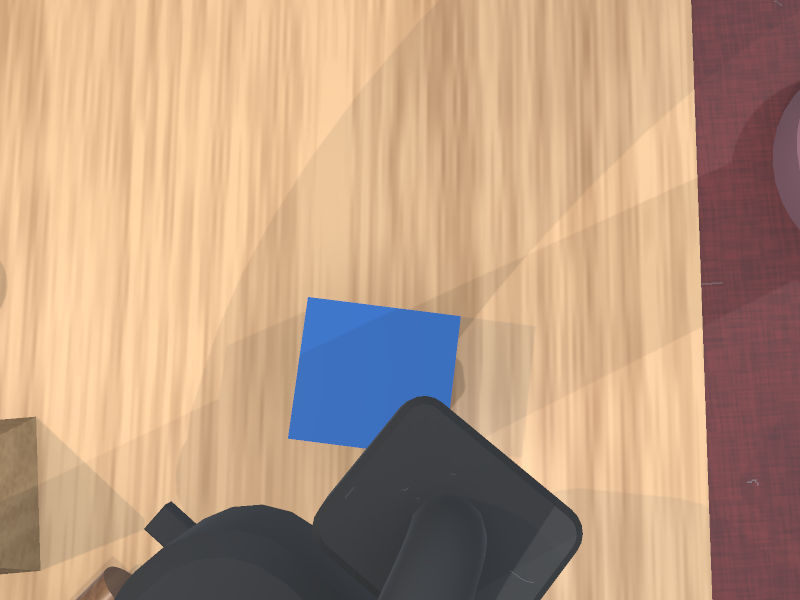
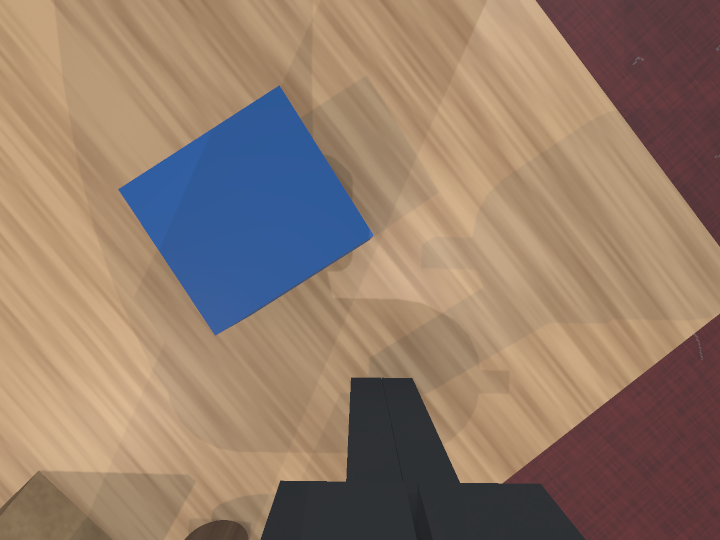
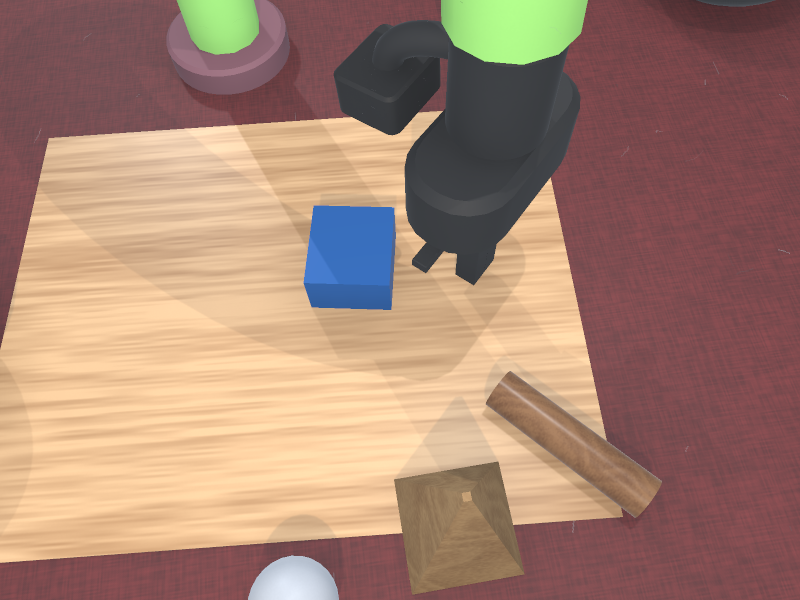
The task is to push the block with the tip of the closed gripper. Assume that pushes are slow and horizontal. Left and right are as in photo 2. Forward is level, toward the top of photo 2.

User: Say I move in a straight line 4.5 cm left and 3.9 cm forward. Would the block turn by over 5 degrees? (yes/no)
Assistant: yes
